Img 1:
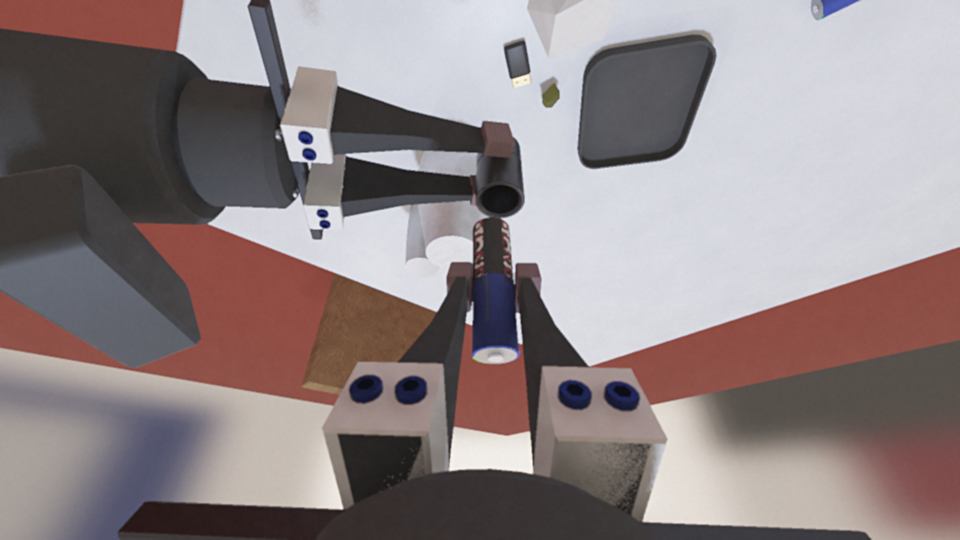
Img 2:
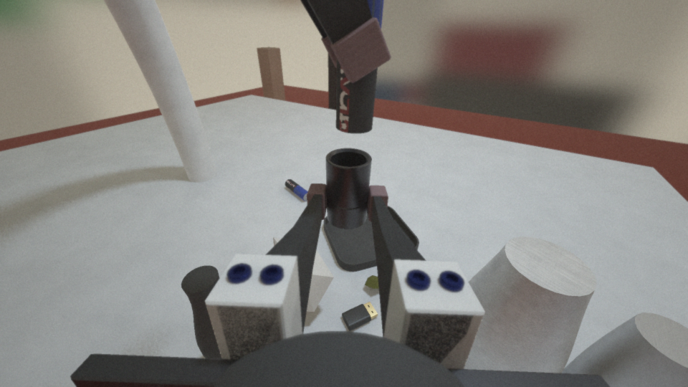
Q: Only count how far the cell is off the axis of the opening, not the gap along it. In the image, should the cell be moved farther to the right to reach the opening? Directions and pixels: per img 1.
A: Yes

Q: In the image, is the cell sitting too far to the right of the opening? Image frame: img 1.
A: No

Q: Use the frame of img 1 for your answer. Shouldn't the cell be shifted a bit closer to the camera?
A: Yes
